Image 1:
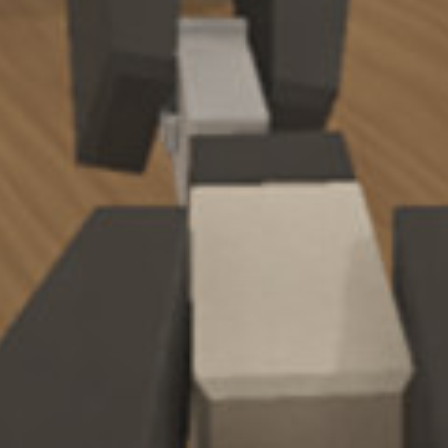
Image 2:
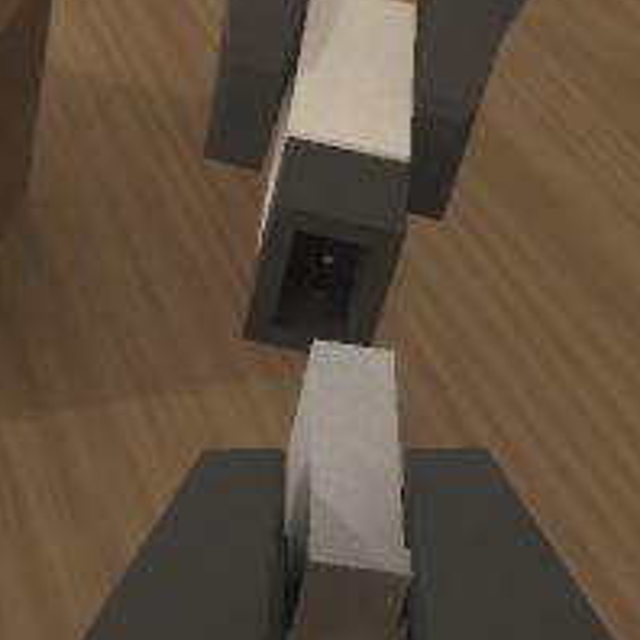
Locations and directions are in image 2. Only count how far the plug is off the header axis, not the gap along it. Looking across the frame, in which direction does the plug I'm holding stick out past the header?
To the right.
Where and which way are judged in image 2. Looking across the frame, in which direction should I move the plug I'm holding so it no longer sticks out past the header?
To the left.
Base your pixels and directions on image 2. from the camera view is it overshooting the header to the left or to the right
to the right
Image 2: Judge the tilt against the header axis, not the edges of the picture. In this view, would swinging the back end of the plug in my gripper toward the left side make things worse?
No
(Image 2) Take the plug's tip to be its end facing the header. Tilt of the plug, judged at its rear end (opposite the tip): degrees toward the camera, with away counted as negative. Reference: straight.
4°
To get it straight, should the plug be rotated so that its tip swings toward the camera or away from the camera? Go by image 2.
Toward the camera
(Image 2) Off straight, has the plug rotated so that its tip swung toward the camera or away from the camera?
Away from the camera
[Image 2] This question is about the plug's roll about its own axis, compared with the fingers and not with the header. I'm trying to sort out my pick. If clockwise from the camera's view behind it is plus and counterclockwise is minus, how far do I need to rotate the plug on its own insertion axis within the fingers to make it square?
-11°
